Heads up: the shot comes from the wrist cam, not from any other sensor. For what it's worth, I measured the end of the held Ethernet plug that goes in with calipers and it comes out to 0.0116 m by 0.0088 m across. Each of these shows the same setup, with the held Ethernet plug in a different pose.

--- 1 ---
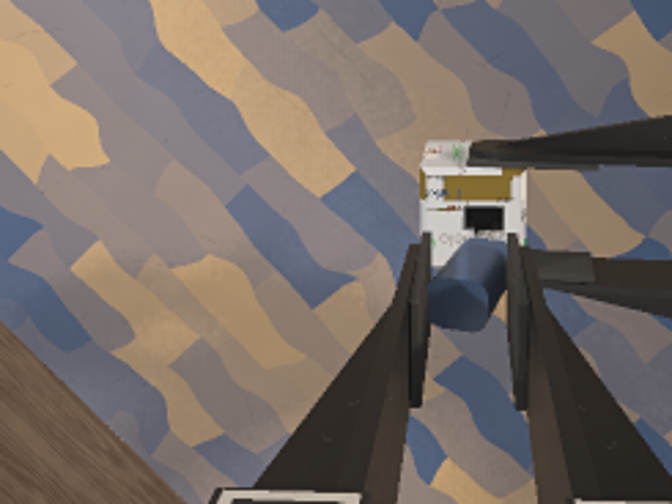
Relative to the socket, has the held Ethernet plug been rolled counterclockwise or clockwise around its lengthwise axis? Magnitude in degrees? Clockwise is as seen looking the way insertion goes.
0°
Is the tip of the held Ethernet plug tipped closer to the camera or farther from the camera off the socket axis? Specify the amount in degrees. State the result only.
2° farther
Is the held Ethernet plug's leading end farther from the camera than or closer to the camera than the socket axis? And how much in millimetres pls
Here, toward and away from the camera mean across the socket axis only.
2 mm closer
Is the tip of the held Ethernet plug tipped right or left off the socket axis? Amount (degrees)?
14° right
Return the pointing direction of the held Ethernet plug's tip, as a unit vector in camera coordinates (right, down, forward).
[0.30, -0.20, 0.93]

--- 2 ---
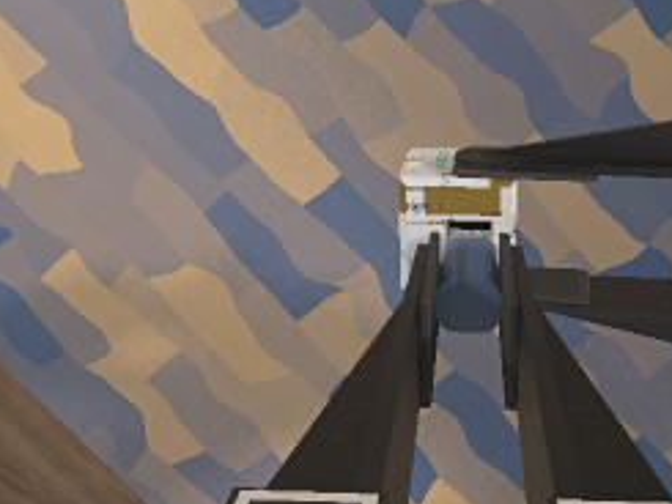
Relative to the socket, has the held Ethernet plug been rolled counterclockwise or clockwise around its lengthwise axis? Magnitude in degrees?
0°
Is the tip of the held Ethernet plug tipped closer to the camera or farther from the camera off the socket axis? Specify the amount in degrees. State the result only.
0°
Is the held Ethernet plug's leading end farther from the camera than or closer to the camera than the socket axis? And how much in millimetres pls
0 mm
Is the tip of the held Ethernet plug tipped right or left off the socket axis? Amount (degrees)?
0°
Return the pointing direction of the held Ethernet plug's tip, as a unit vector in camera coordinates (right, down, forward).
[0.06, -0.21, 0.98]

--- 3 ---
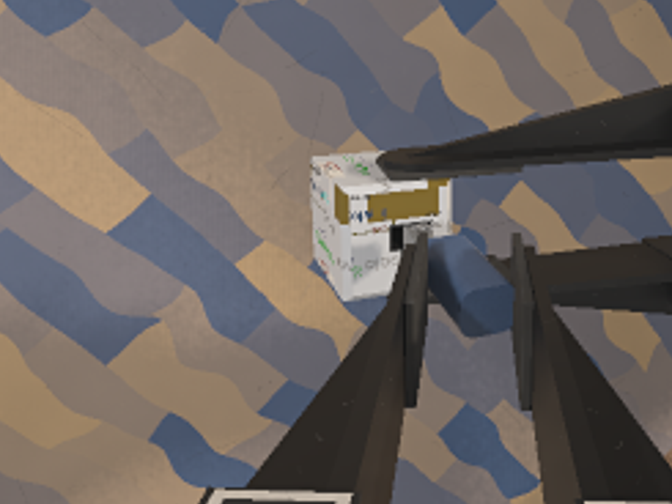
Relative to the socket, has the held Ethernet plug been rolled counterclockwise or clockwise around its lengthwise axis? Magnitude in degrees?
1° counterclockwise
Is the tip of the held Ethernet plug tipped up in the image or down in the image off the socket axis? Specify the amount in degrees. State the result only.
5° up
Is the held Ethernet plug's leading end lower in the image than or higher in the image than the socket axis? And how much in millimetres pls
4 mm higher
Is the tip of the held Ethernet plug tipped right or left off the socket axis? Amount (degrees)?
1° right
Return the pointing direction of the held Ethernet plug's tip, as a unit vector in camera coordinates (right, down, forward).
[-0.35, -0.29, 0.89]

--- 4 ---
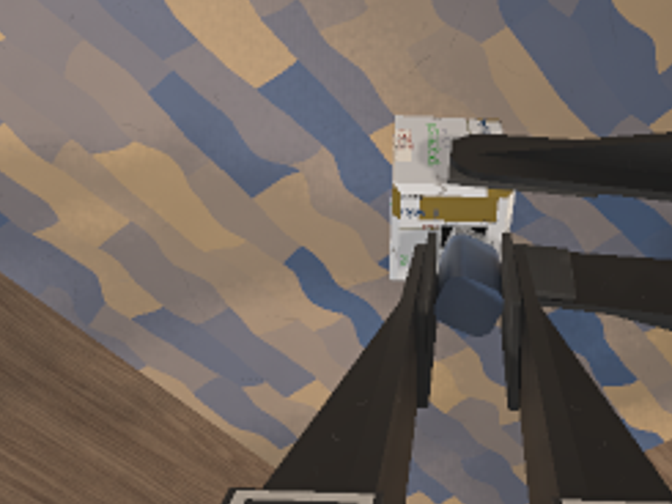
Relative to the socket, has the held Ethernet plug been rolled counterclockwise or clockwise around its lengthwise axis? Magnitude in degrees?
20° clockwise
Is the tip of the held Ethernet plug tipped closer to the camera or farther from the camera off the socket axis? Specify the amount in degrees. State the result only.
19° farther
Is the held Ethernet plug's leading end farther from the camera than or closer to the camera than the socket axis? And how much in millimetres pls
0 mm
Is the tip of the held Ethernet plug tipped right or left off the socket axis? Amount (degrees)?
3° right
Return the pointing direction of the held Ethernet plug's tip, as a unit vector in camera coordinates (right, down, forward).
[0.05, -0.21, 0.98]

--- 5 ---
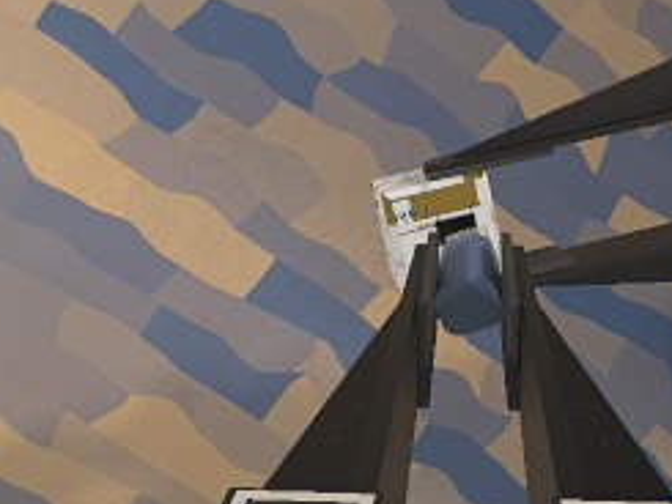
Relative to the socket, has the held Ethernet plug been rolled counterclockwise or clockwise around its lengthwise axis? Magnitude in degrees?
7° counterclockwise
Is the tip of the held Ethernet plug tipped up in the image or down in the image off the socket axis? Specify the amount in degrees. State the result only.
9° up
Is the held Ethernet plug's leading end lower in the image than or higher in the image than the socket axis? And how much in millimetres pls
1 mm higher
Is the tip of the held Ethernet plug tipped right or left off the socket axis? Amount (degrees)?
13° right
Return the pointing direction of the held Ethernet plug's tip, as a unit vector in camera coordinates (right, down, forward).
[0.05, -0.21, 0.98]

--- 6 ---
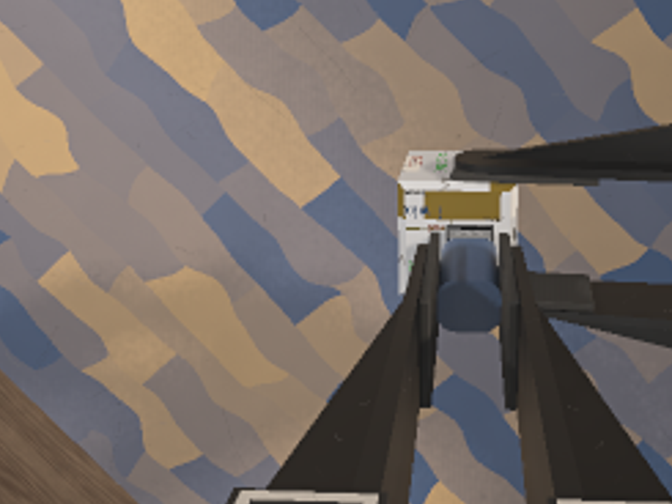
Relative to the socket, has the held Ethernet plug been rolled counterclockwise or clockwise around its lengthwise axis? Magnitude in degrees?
0°
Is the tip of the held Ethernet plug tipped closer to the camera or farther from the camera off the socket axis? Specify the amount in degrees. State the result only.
0°
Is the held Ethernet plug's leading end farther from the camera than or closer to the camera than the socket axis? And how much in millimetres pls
0 mm
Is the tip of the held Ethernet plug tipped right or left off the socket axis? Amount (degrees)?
0°
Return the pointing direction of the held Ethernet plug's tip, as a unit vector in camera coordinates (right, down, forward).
[0.05, -0.21, 0.98]
